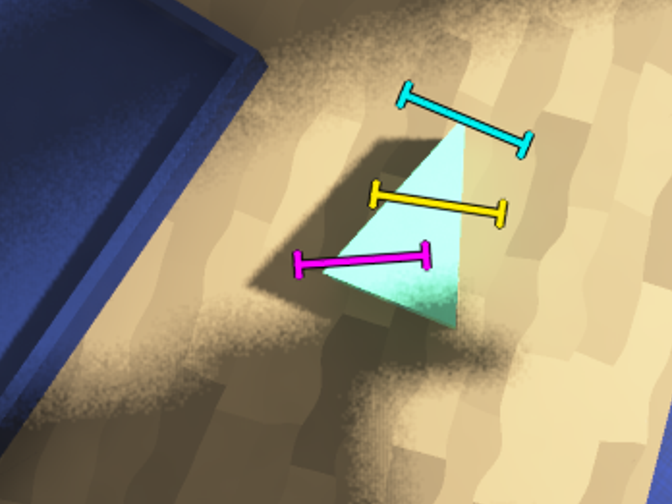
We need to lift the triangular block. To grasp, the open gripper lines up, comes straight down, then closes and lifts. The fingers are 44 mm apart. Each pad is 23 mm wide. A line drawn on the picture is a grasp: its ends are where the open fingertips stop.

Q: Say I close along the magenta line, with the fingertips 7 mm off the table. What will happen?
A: A finger hits the triangular block on the way in.
